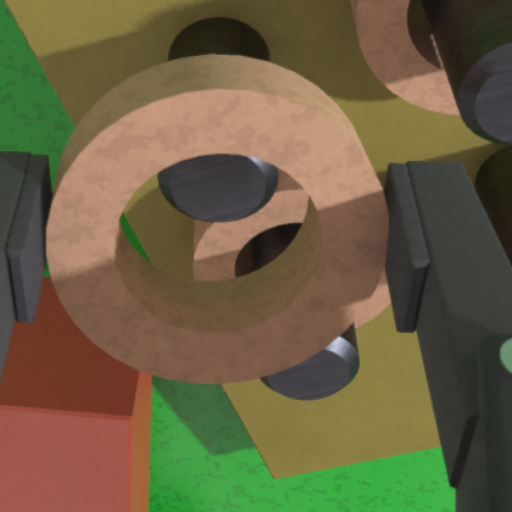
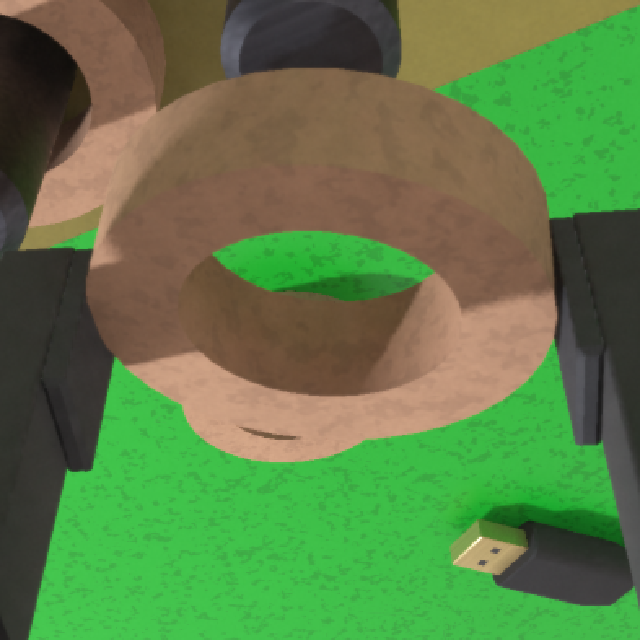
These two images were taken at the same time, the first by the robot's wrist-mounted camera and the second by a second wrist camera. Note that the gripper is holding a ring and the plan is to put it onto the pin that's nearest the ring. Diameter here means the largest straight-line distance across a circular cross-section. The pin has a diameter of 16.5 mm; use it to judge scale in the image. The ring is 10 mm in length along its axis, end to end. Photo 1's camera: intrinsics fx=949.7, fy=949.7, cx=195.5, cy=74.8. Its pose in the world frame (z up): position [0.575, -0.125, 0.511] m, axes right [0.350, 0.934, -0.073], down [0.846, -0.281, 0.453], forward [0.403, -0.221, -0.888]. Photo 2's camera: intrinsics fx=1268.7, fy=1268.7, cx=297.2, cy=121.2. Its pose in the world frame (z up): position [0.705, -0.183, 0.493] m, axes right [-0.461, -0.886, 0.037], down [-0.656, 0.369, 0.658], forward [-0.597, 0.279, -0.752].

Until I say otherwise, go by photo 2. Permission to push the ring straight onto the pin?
No. Tilt the ring's back end 3° right and 12° to the near side, pivoting on its leading end. Move the ring 0.0084 m to the near side. Then push it straight on.
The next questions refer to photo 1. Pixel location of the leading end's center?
(212, 200)
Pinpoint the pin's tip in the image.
(217, 186)
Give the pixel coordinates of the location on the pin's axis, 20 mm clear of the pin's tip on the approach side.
(216, 298)
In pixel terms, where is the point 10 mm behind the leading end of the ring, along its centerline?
(219, 246)
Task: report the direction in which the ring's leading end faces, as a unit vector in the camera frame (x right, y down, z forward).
[-0.05, -0.38, 0.92]
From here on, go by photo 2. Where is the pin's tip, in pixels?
(310, 64)
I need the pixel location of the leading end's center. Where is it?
(326, 223)
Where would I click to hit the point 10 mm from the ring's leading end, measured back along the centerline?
(318, 320)
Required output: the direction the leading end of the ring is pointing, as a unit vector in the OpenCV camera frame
[0.08, -0.72, 0.69]
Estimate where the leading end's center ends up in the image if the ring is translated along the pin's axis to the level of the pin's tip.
(327, 140)
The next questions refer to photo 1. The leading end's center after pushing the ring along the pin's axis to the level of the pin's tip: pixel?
(213, 136)
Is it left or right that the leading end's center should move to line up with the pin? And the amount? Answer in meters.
0.0006 m right
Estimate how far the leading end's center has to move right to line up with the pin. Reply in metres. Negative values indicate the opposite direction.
+0.0006
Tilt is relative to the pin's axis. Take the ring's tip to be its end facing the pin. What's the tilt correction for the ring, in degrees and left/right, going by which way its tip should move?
4° right
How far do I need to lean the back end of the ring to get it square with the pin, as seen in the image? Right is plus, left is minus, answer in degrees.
-4°
